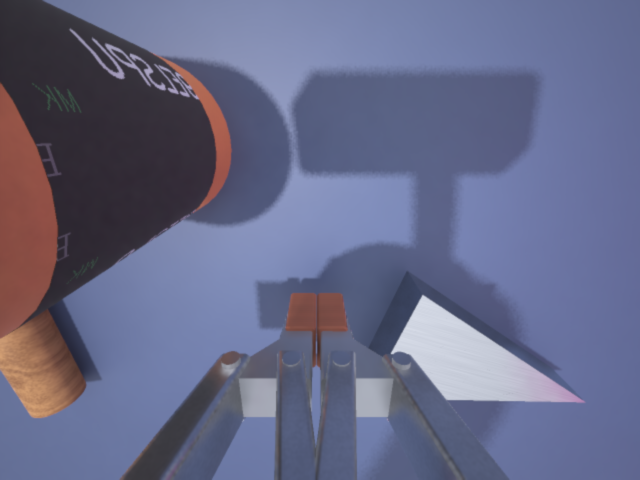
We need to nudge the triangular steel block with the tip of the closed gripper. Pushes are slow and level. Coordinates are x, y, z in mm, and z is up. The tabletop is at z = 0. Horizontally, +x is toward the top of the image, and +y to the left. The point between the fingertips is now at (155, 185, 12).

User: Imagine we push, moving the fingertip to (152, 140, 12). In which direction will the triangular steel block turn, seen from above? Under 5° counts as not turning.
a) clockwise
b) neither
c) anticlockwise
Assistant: a
